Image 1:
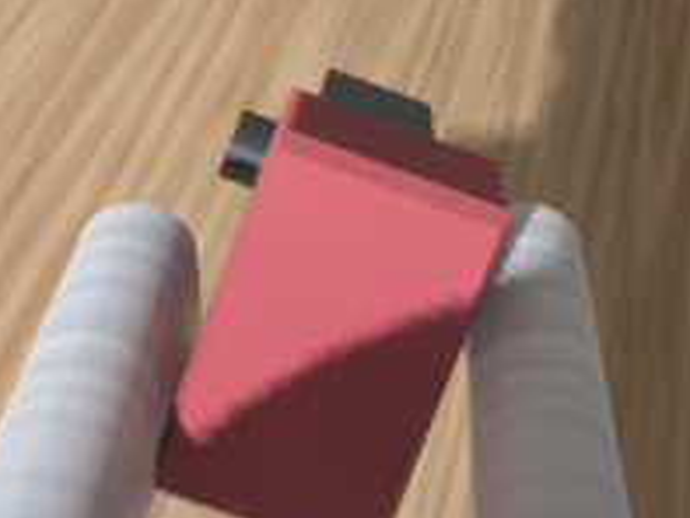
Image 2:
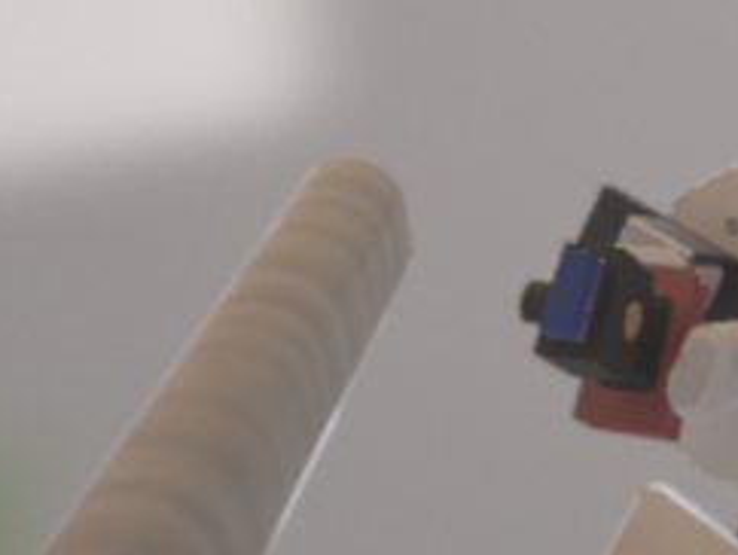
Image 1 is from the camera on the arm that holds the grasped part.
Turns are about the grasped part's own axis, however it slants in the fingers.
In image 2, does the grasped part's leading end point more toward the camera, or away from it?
toward
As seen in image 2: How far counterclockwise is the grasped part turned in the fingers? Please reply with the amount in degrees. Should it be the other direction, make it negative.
21
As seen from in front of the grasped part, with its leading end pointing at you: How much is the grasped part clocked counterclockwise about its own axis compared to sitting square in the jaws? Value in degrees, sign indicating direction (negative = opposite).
21
